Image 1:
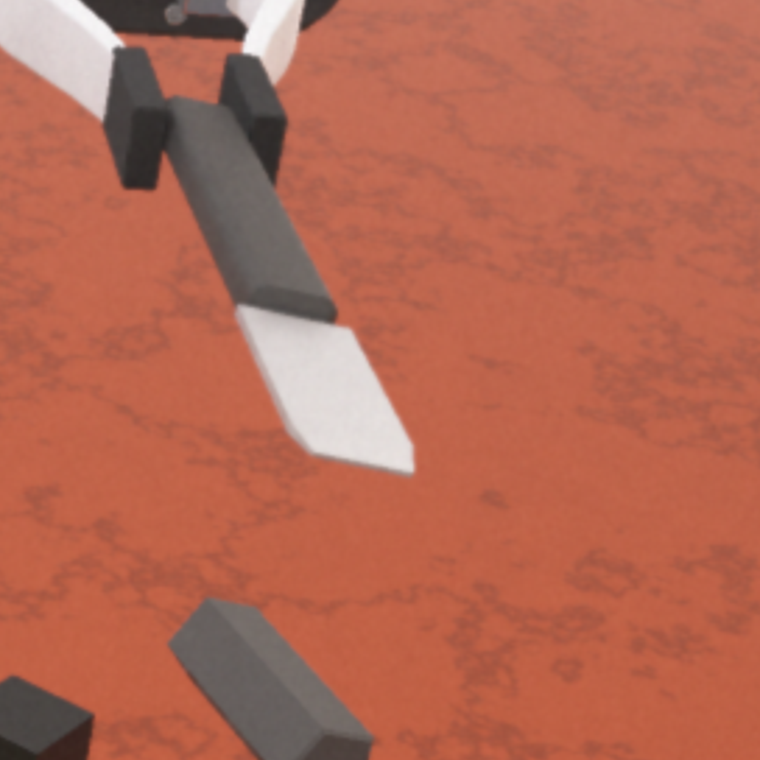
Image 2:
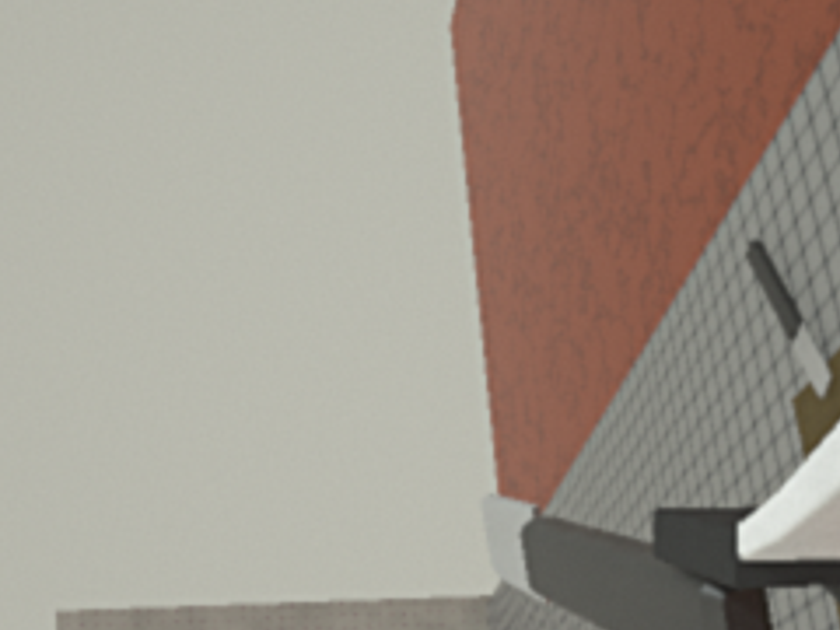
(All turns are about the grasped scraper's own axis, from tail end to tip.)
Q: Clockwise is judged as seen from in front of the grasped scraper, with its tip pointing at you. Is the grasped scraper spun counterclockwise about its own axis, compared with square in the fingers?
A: No

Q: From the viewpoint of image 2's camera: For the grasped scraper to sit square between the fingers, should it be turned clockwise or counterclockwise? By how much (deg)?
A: 10 degrees clockwise

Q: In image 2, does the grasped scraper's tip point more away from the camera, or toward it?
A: Away
